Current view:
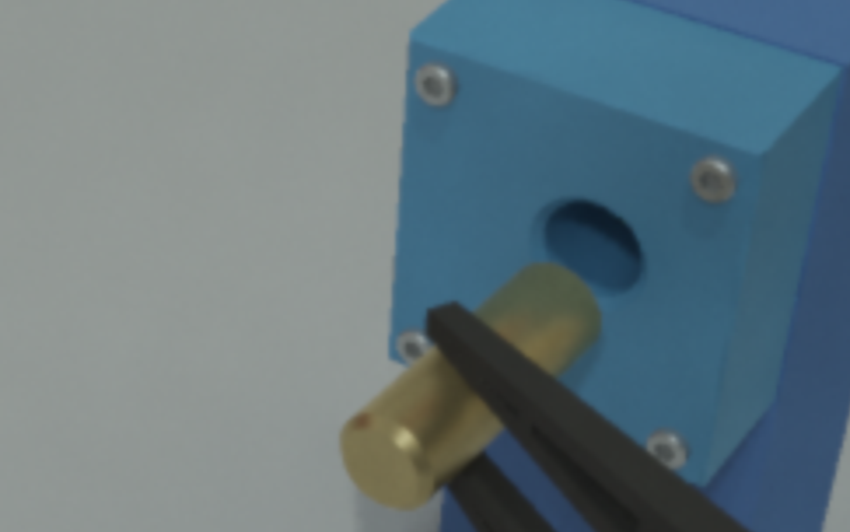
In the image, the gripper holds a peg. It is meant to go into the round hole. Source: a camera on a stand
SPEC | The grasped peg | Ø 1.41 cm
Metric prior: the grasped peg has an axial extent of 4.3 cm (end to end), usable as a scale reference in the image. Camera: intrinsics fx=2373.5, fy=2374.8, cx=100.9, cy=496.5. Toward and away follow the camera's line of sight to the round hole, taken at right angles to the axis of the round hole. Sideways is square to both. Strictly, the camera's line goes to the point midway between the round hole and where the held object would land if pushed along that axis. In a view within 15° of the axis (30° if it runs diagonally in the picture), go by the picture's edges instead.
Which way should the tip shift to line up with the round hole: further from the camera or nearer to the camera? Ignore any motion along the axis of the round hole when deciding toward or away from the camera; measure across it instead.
Nearer

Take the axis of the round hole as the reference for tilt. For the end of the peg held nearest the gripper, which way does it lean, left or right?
left

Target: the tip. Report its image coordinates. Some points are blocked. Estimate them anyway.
(560, 303)

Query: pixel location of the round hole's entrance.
(587, 255)

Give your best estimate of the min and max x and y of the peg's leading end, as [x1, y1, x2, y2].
[524, 266, 598, 340]

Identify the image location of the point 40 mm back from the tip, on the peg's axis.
(391, 457)

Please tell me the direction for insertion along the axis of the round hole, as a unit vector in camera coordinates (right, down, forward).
[0.59, -0.55, 0.59]

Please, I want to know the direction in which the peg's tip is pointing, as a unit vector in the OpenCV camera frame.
[0.64, -0.52, 0.57]

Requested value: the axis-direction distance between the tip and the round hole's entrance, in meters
0.0069 m

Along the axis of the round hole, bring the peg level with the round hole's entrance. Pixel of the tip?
(585, 278)

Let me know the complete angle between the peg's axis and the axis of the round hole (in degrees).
3 deg
